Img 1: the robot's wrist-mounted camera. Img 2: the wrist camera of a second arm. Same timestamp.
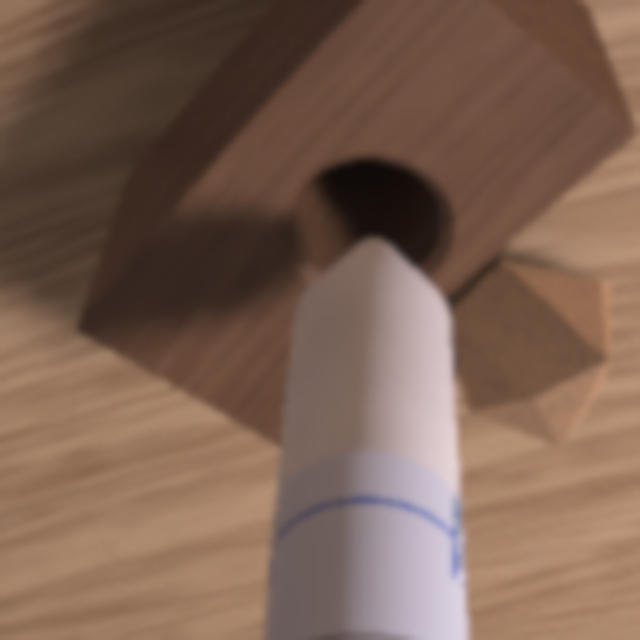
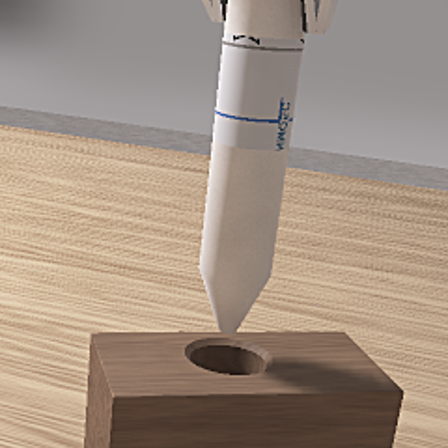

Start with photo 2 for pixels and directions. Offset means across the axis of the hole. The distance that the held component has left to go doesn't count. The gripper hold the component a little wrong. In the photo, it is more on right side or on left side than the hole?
Left side
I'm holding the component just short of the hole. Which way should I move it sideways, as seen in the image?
Right.
